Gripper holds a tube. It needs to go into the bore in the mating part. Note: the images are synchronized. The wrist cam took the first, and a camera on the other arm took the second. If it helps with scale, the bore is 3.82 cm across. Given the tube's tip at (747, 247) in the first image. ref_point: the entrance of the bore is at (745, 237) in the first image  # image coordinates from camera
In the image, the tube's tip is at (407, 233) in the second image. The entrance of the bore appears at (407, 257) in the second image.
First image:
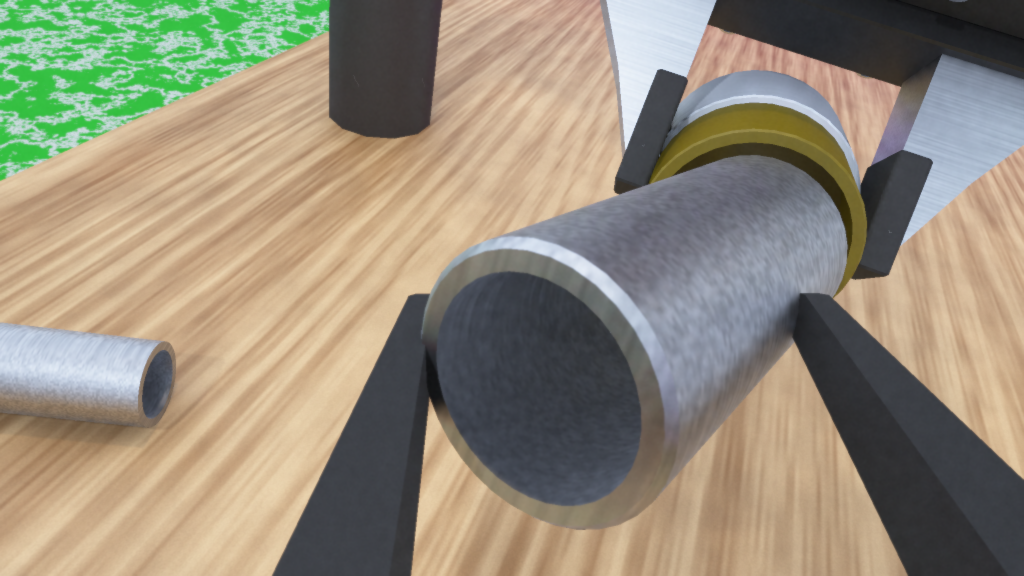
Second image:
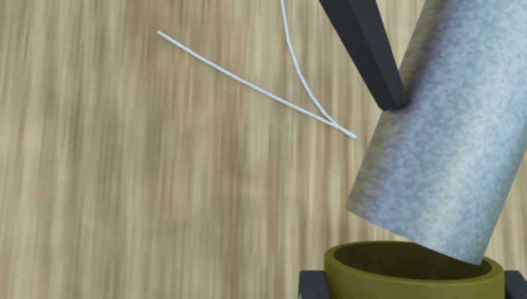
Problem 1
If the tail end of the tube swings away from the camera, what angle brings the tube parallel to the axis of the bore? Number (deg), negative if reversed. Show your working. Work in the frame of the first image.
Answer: Tip at (747, 247)
50 mm back along its center line: (620, 331)
If it were straight, that would be at (745, 408)
The difference has a component of 55.6 px towards the camera
At about 6.4 px/mm, that's 55.6 / 6.4 = 8.7 mm
Its tail end leans asin(8.7 / 50) = 10° that way, so its tip points away from the camera
So: +10

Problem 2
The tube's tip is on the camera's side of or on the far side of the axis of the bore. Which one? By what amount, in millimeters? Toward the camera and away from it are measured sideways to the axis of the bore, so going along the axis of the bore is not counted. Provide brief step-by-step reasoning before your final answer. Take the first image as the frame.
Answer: The first image: tip at (747, 247), bore at (745, 237)
The second image: tip at (407, 233), bore at (407, 257)
Let g be the gap along the axis, d the offset away from the first image's camera, and s the offset to the right in the first image
s ≈ 0.4 mm
In the first image it looks 1.9 mm out along the axis: 0.4 g + 0.92 d = 1.9
In the second image it looks 6.1 mm out along the axis: 0.97 g + 0.17 d - 0.16 s = 6.1
Solving: g = 6.5 mm, d = -0.8 mm
So: camera's side, 0.8 mm

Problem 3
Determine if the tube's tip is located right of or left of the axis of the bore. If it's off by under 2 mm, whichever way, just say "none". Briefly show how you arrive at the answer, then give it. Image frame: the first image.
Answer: Tip at (747, 247), bore at (745, 237)
Gap along the axis ≈ 6.5 mm
Pushed straight in, it lands at (747, 234)
Its miss has a component of 2.2 px right
Scale that way ≈ 5.37 px/mm
Offset = 2.2 / 5.37 = 0.4 mm
So: none
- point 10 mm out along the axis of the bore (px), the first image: (745, 258)
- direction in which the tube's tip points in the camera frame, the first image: [0.60, -0.27, 0.75]
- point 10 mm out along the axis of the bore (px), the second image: (407, 218)
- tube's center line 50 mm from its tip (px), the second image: (479, 51)
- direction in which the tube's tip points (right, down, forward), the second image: [-0.36, 0.93, 0.02]
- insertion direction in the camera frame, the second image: [0.00, 1.00, -0.02]
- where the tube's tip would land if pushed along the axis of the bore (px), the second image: (408, 258)

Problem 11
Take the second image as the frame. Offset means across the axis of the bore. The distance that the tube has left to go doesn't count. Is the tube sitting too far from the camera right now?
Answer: No

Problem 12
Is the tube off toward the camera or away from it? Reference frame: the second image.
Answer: toward

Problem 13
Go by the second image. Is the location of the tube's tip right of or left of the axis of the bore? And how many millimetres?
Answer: right, 0.2 mm
